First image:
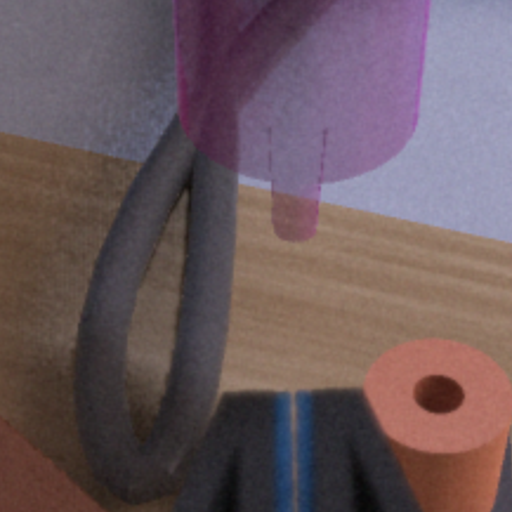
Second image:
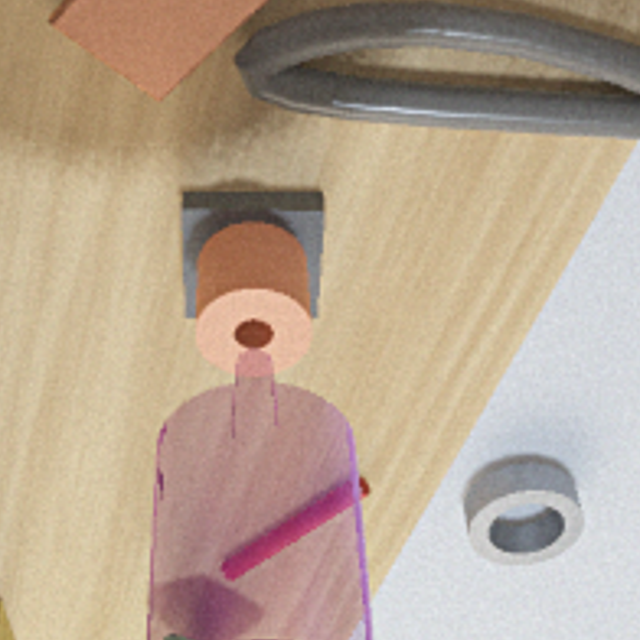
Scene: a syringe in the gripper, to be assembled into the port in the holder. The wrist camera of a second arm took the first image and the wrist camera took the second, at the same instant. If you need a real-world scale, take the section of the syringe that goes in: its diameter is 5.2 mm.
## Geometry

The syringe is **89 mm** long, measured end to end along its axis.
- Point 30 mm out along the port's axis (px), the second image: (257, 490)
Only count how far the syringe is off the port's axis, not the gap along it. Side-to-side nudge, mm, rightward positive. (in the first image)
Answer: 16.2 mm
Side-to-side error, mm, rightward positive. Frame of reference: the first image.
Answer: -16.2 mm
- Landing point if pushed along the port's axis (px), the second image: (251, 242)
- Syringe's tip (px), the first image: (294, 227)
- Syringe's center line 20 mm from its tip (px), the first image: (300, 57)
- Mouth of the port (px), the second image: (253, 334)
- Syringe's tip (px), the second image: (253, 362)
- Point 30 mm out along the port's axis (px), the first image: (468, 186)
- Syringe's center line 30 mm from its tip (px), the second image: (258, 562)
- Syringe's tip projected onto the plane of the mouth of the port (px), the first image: (289, 391)
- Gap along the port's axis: 0.0242 m
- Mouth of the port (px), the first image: (438, 394)
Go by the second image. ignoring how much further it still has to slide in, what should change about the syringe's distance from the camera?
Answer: make it farther
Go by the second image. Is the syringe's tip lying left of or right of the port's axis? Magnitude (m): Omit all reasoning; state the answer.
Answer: Left, 0.0001 m
